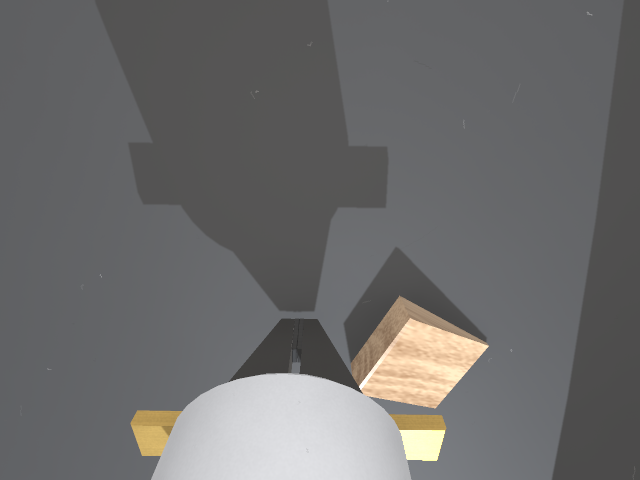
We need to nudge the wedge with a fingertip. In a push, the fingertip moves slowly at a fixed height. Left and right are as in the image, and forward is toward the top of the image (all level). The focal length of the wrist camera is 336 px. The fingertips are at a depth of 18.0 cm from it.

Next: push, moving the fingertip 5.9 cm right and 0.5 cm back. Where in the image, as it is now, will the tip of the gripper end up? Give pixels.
[409, 332]

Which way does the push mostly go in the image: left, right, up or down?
right

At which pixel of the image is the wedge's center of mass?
[410, 356]

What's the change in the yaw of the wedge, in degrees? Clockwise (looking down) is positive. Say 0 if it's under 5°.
27
